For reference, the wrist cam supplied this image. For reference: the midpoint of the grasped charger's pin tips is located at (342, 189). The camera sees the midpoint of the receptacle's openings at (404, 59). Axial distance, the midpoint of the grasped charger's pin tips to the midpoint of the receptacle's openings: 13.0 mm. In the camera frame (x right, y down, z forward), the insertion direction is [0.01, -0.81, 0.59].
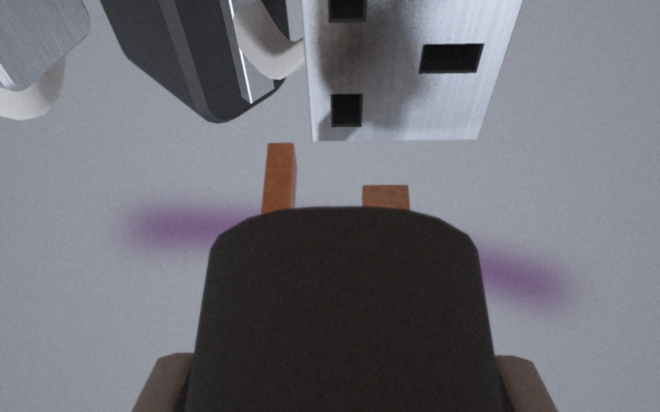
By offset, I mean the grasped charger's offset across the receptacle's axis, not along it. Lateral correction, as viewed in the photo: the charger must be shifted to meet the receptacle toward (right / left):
Right

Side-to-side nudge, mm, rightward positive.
12 mm

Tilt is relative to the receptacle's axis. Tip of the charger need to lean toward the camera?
No

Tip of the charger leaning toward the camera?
Yes

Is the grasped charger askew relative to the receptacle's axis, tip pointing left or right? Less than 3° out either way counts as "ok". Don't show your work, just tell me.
ok

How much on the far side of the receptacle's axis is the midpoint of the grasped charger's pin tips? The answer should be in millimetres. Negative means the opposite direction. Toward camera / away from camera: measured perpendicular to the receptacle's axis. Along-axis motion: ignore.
17

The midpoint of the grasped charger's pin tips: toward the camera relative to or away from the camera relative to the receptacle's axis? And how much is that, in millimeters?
away, 17 mm

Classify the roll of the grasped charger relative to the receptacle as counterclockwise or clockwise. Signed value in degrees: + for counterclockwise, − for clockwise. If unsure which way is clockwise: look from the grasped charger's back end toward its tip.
0.0
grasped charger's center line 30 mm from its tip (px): (342, 360)
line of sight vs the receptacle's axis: 37.0°
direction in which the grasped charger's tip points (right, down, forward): [0.01, -0.87, 0.50]
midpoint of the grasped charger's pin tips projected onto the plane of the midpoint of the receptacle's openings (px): (342, 137)
